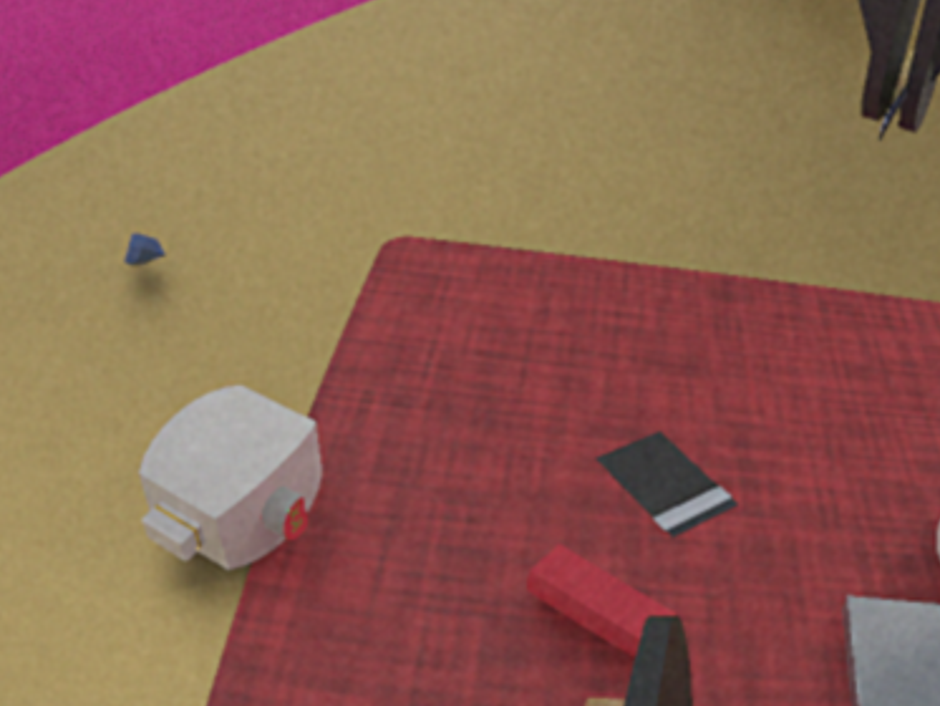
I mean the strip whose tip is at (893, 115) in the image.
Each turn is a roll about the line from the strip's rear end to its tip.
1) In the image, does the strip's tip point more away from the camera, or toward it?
Toward

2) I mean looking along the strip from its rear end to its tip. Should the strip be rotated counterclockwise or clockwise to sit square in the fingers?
Clockwise

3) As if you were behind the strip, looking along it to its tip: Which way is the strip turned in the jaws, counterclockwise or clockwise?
Counterclockwise

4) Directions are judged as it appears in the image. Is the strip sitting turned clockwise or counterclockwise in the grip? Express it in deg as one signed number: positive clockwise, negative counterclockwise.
15
